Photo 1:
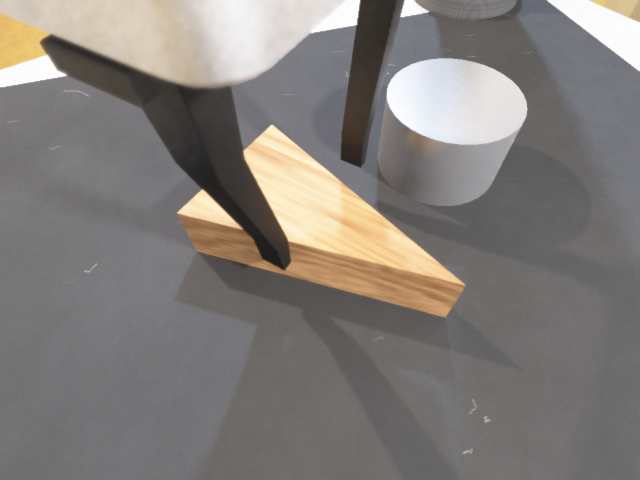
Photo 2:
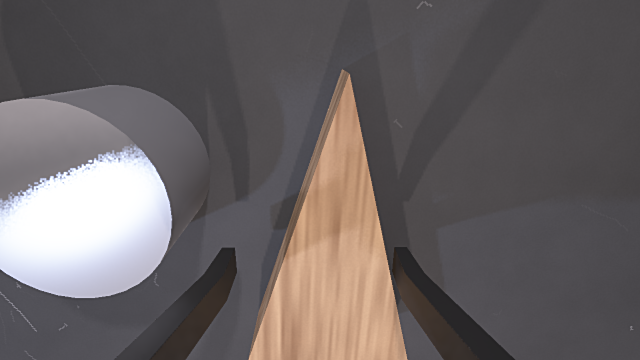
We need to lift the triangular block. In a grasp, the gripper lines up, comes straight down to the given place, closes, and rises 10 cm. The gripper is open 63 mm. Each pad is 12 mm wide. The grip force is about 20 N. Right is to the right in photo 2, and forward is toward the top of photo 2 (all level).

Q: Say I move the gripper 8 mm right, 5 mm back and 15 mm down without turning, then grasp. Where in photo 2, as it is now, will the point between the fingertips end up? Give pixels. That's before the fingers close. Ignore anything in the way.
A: [333, 250]

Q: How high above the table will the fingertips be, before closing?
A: 8 mm

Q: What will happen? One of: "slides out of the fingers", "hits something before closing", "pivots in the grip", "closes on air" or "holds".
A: holds
